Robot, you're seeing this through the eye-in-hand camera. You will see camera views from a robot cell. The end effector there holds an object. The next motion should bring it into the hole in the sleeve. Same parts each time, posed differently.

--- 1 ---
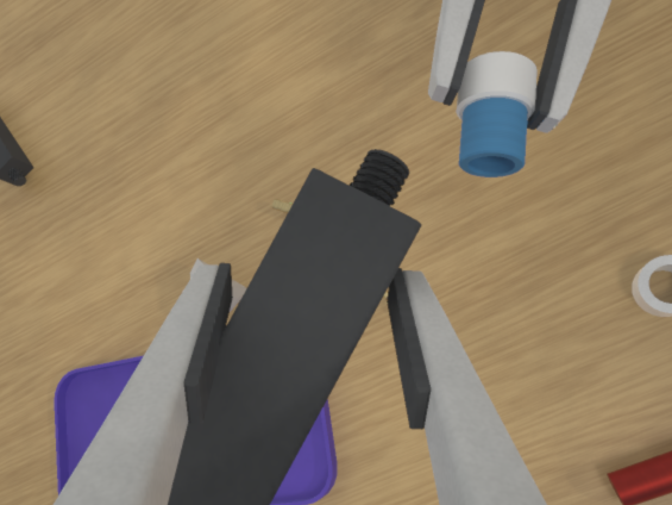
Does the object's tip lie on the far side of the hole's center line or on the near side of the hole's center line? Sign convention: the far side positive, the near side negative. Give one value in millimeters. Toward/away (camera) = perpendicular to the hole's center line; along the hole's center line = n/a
-19.4
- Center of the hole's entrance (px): [491, 165]

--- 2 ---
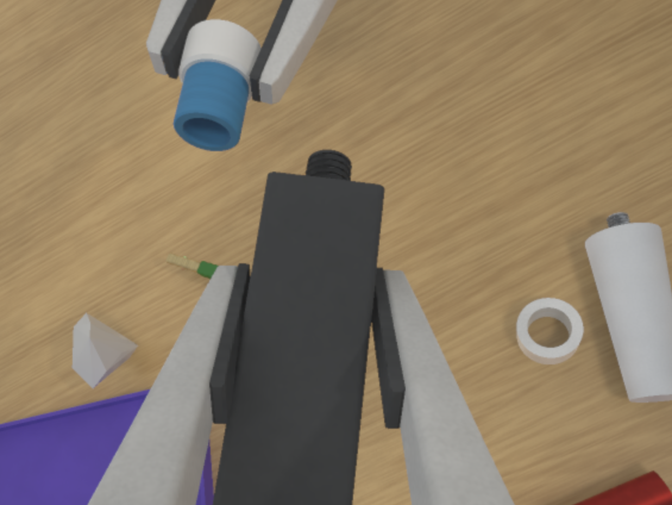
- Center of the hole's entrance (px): [206, 133]

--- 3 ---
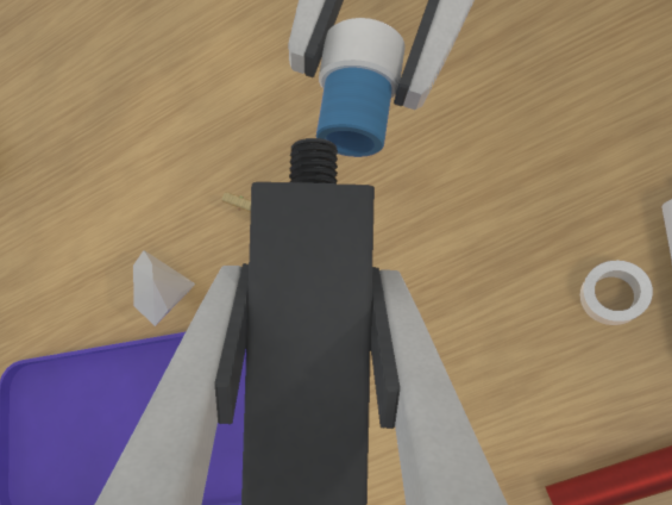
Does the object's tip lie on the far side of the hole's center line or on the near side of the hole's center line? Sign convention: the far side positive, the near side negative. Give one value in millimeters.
-3.3
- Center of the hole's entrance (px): [349, 142]
